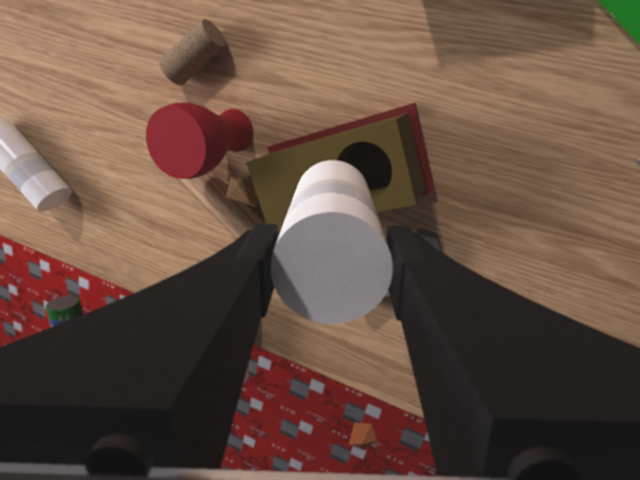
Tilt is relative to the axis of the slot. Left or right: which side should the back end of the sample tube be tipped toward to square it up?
Left

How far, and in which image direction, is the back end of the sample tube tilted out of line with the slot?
18° to the right

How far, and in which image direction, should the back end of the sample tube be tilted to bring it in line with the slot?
18° to the left

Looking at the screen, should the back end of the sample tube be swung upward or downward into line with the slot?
downward
